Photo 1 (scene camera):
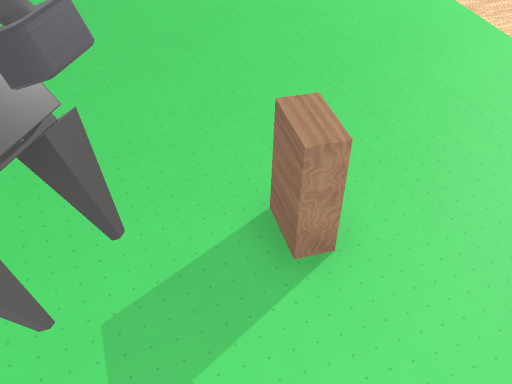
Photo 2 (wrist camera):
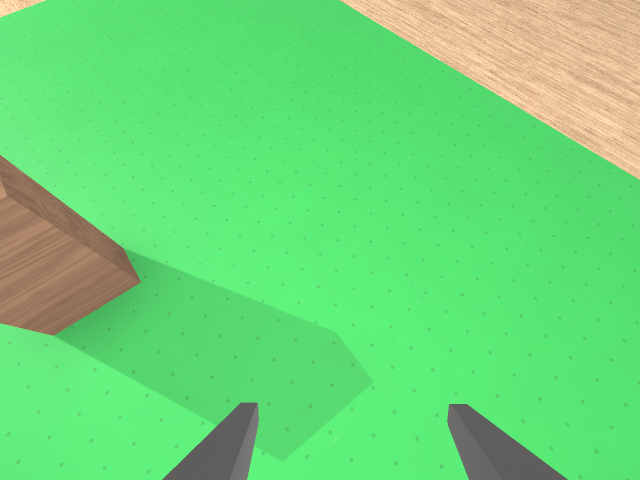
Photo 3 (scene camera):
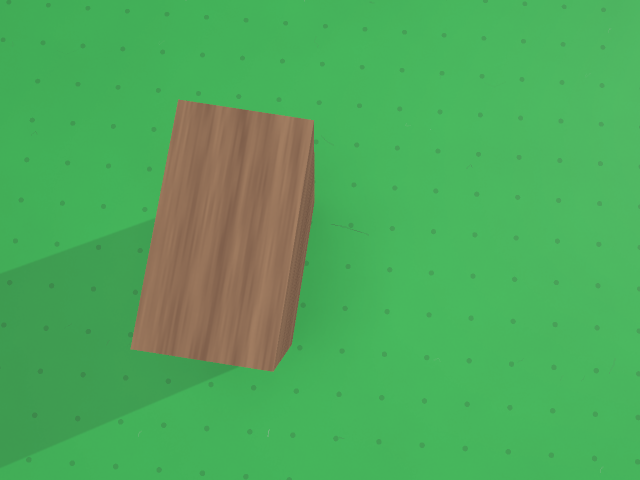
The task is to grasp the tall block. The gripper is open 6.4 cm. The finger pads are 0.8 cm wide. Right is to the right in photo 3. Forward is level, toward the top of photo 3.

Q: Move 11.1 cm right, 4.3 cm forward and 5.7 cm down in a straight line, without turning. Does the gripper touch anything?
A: No.
